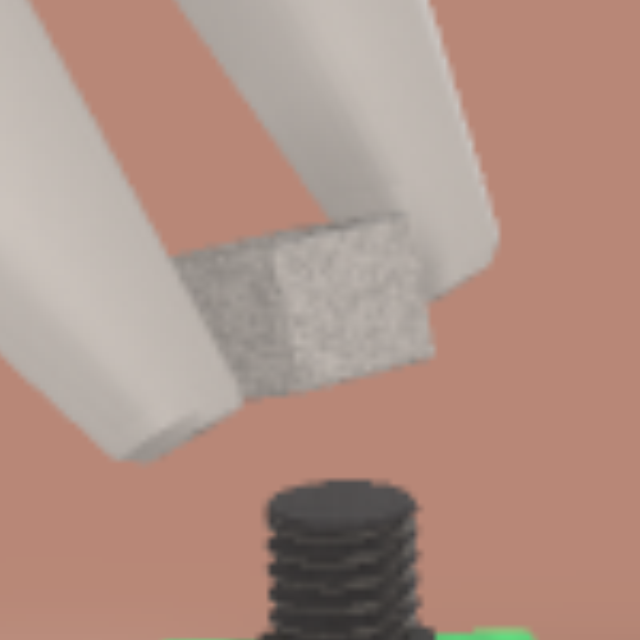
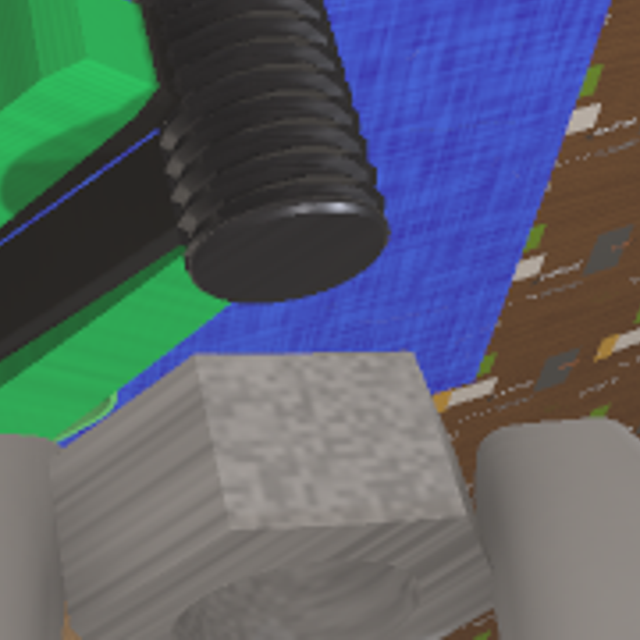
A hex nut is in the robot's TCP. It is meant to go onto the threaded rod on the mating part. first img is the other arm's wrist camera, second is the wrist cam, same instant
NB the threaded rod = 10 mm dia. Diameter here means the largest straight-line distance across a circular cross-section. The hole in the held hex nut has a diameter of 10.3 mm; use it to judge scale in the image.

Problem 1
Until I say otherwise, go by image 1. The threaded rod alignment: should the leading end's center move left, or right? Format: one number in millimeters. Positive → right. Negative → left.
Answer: 2.0
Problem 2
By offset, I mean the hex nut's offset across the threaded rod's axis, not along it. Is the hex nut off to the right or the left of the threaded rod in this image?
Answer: The left
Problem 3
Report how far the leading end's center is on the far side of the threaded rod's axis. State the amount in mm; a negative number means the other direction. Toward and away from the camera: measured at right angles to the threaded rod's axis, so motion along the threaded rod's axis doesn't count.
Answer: -3.0
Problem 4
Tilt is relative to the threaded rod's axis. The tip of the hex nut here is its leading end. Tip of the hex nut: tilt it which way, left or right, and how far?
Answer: 9° to the left
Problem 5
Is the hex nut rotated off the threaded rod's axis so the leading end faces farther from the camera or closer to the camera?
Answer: Closer
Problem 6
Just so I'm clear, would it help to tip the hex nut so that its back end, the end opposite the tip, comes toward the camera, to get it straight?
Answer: Yes
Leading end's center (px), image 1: [304, 375]
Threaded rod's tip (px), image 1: [341, 500]
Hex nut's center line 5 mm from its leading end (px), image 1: [288, 295]
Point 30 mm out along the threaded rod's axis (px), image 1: [323, 26]
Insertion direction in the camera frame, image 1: [0.05, 0.97, 0.23]
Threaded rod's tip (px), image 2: [291, 259]
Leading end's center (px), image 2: [258, 453]
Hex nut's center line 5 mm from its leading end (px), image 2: [280, 549]
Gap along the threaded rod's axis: 9.0 mm
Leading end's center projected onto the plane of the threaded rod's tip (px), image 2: [217, 279]
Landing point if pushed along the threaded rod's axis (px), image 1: [310, 515]
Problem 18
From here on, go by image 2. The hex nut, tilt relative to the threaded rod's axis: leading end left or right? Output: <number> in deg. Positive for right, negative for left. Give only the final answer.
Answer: 0
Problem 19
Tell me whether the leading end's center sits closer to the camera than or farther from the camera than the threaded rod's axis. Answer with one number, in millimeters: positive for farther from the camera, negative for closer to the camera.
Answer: 0.3
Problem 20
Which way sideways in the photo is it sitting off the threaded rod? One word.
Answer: left
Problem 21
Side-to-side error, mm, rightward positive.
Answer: -3.6 mm
